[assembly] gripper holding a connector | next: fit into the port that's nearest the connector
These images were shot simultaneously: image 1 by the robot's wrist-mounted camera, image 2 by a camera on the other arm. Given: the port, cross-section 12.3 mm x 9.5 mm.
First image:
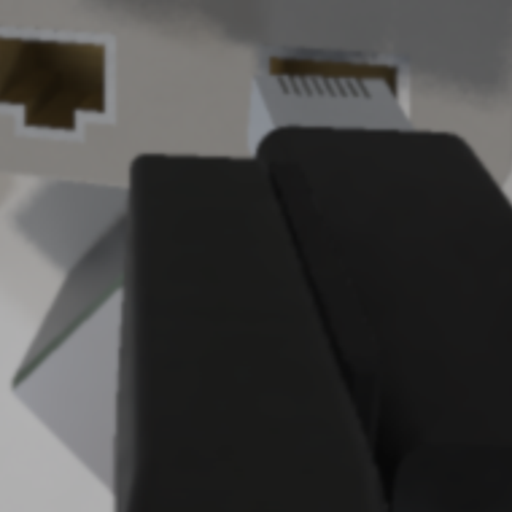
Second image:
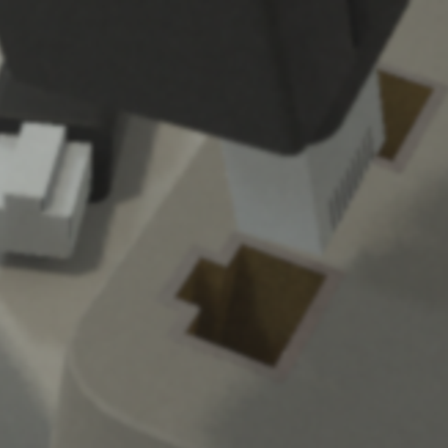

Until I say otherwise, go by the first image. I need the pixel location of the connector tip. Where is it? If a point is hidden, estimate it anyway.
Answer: [314, 110]

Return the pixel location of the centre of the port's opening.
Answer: [331, 97]

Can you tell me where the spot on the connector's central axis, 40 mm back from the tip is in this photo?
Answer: [471, 430]

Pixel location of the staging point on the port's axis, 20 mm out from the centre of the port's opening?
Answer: [316, 160]

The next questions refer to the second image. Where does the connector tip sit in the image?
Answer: [312, 187]

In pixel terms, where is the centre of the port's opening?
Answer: [257, 304]

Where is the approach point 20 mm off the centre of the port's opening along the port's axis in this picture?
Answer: [303, 96]

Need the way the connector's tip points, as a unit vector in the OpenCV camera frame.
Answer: [0.20, 0.68, 0.71]

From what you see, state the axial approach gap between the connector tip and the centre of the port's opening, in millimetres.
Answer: 12 mm

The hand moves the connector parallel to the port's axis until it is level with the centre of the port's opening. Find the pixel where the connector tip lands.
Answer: [284, 307]

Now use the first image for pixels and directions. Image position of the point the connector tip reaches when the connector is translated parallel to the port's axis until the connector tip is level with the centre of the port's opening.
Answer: [323, 77]

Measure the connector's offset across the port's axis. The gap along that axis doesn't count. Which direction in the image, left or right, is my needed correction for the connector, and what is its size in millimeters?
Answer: Right, 1 mm

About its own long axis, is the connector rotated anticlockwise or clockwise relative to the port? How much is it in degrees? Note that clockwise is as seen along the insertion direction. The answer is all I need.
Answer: Clockwise, 4°

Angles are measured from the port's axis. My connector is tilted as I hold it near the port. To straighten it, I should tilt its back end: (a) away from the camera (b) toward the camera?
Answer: b

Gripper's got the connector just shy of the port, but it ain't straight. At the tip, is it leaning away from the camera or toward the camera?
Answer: Toward

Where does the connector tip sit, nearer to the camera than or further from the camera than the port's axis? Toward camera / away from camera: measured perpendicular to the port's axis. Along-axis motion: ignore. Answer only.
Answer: Nearer

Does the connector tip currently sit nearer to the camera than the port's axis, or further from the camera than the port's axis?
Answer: Nearer

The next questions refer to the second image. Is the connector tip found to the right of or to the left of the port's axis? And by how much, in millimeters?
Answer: Right, 2 mm

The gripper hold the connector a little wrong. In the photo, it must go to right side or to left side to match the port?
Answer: Left side

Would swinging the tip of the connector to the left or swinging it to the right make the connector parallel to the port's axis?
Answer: Left

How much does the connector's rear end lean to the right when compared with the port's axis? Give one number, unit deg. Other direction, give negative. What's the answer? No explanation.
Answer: -14
